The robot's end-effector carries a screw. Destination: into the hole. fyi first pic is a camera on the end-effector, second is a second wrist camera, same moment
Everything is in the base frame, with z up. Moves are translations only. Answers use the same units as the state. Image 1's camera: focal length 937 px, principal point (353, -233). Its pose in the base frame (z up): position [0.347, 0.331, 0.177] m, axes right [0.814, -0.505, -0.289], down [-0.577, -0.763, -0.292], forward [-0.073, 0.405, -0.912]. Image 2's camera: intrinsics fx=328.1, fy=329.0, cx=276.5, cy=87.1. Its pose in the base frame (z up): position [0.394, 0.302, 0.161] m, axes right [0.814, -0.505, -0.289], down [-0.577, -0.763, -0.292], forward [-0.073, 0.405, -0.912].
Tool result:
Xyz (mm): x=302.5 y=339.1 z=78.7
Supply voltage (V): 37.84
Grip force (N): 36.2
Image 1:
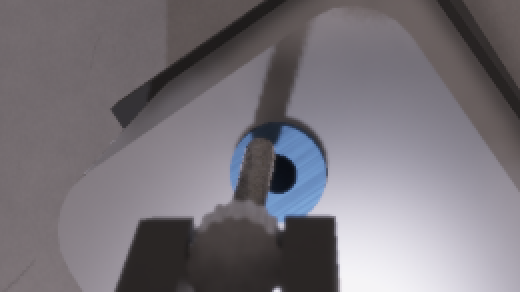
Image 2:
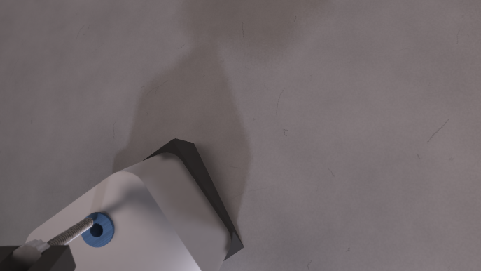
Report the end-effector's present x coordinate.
302.5
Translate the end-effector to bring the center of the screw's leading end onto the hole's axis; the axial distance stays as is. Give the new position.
x=302.0 y=335.3 z=77.3
